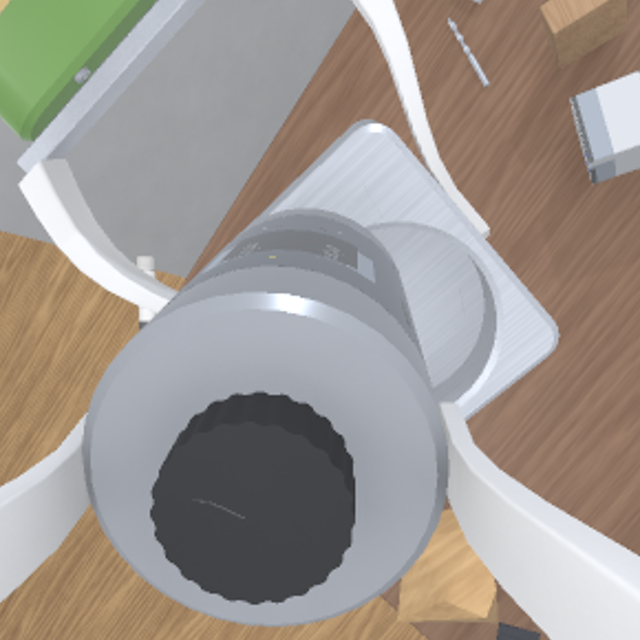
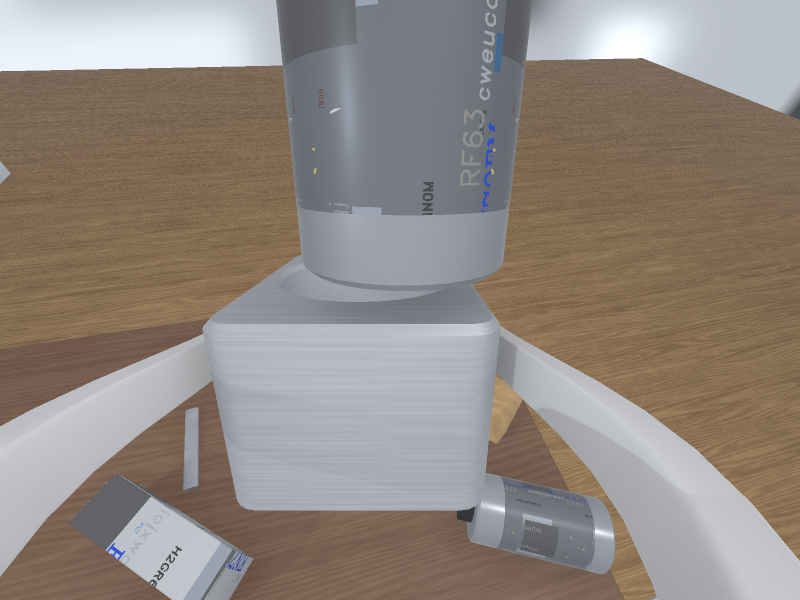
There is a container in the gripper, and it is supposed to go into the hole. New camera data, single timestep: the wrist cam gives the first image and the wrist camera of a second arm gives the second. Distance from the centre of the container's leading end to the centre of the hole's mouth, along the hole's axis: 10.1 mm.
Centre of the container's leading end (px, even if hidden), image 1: (306, 307)
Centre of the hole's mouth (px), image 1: (394, 331)
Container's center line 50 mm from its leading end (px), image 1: (293, 357)
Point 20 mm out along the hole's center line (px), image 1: (399, 351)
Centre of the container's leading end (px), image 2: (402, 261)
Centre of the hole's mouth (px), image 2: (367, 273)
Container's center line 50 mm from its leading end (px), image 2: (403, 67)
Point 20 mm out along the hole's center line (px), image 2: (366, 219)
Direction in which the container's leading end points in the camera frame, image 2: [0.00, 0.94, 0.35]
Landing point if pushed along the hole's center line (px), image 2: (402, 293)
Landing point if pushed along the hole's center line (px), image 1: (307, 299)
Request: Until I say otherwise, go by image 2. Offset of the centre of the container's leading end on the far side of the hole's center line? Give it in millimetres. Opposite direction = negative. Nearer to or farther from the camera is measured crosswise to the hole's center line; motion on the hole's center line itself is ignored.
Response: -26.7
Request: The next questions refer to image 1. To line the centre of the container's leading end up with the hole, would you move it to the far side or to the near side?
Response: Far side
